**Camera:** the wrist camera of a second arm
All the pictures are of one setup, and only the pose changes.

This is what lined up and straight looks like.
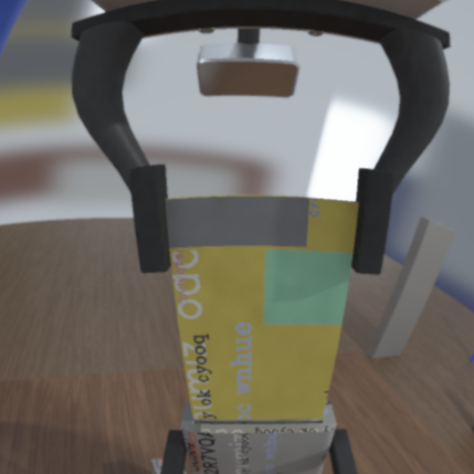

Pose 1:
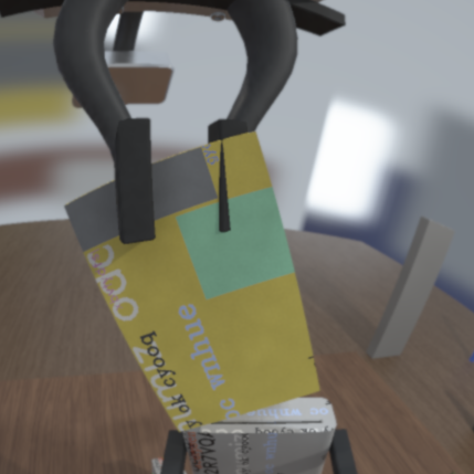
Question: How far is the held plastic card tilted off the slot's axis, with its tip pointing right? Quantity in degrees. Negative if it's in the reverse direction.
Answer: 16.1

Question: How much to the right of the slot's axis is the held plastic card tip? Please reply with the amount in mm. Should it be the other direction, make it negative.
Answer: -4

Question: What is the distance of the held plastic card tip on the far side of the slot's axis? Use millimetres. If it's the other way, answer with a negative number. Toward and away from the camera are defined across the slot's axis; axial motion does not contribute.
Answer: -9
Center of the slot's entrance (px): (258, 422)
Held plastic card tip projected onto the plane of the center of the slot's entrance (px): (248, 439)

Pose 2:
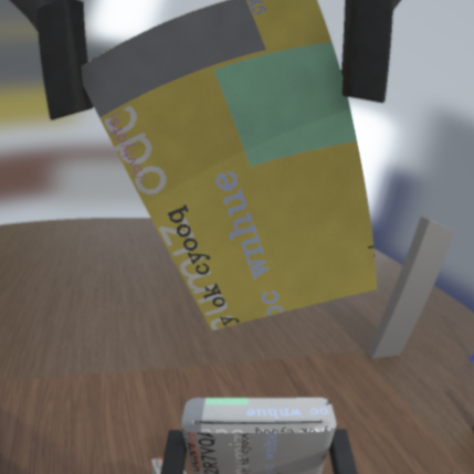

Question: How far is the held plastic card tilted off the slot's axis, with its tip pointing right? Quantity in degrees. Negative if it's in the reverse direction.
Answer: 16.9

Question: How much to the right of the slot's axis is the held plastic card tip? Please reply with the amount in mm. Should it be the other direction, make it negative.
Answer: 10

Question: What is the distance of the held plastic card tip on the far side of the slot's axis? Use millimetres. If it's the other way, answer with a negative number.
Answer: -1
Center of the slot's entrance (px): (258, 422)
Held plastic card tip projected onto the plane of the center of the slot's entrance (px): (281, 425)

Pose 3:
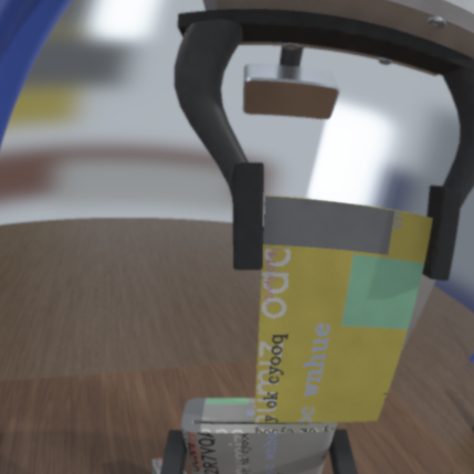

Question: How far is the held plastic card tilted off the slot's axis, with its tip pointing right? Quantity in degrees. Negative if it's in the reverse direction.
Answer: -1.0

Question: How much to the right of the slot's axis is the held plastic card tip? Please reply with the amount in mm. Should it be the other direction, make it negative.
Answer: 25
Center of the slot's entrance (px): (258, 422)
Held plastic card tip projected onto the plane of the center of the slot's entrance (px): (317, 423)
